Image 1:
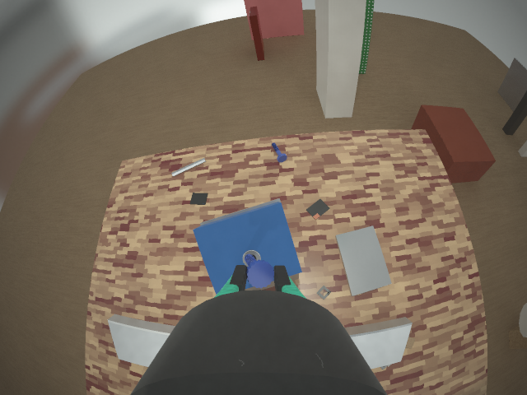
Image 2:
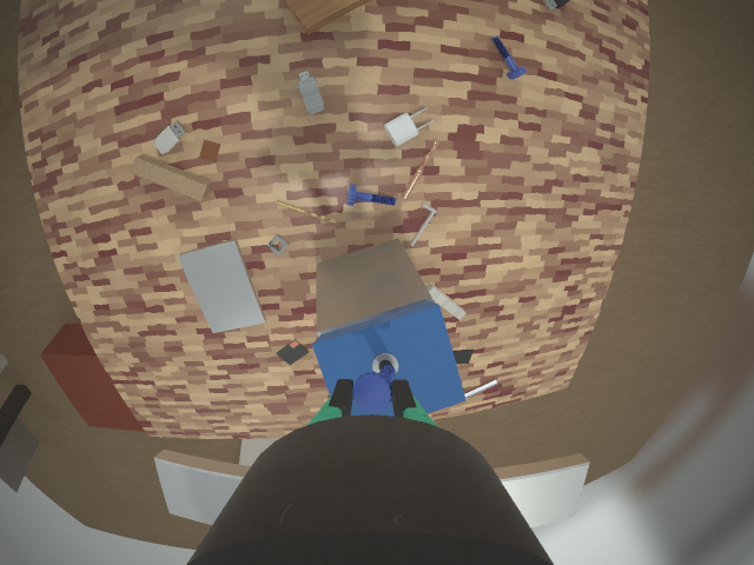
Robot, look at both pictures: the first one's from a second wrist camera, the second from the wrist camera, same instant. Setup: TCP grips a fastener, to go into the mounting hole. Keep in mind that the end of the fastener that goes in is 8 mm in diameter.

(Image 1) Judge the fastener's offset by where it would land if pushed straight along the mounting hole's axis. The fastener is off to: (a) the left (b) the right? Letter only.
a

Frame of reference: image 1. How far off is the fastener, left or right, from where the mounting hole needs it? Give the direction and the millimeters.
2 mm left

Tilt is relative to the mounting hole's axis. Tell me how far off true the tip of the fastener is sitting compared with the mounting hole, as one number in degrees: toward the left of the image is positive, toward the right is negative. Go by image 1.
14°

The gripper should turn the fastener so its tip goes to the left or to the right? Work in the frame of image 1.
So the tip goes to the right.

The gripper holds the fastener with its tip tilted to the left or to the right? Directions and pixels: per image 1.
The tip is tilted to the left.

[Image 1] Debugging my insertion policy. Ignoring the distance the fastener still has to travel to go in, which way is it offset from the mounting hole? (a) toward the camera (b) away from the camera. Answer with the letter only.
a

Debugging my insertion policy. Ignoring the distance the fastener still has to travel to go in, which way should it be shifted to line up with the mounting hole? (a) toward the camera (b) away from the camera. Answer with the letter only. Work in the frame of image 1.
b

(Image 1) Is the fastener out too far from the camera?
No
